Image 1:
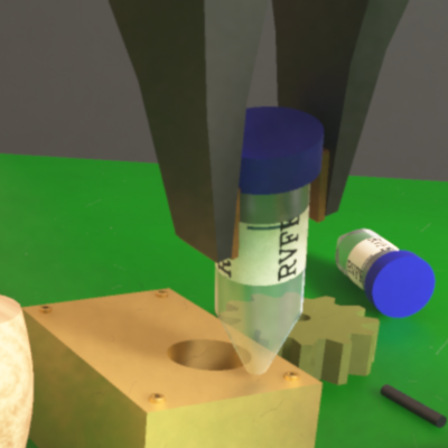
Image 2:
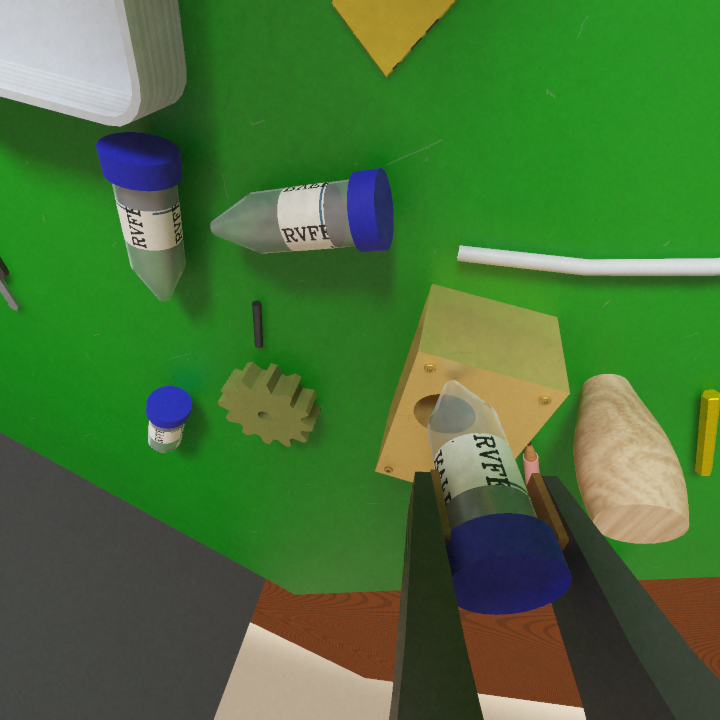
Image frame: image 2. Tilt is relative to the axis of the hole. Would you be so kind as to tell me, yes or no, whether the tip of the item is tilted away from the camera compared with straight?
Yes
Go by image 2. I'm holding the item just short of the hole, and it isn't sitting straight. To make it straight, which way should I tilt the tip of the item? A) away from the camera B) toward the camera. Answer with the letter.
B
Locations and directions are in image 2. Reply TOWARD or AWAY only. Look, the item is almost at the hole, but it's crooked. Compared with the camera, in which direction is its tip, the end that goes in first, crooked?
AWAY
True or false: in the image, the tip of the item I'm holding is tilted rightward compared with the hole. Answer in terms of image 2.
False
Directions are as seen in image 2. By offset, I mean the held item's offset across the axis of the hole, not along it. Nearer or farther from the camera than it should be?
nearer
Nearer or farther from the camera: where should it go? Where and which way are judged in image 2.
farther
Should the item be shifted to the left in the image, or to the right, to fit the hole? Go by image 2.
It should be shifted to the left.
